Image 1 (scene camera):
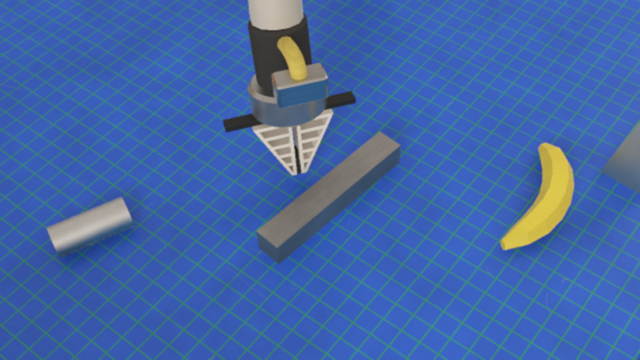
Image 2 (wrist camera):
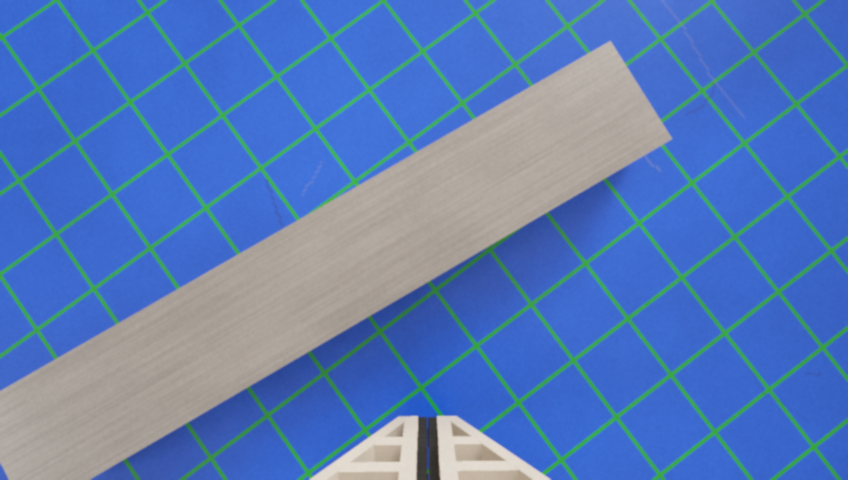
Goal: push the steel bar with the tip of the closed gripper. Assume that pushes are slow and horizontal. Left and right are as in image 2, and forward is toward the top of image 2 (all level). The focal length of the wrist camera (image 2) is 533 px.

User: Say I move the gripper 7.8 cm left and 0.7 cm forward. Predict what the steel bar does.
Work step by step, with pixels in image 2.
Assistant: The push goes from [427, 435] to [122, 407].
In image 2, it goes mostly left.
The center of mass is at [337, 271].
The push's line passes below the center of mass.
Pushing left, below the center of mass, turns it clockwise.
Answer: It slides, and turns clockwise by about 10° (seen from above).

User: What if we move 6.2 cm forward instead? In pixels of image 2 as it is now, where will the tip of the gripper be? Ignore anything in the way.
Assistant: [427, 195]

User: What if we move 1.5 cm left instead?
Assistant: [368, 435]
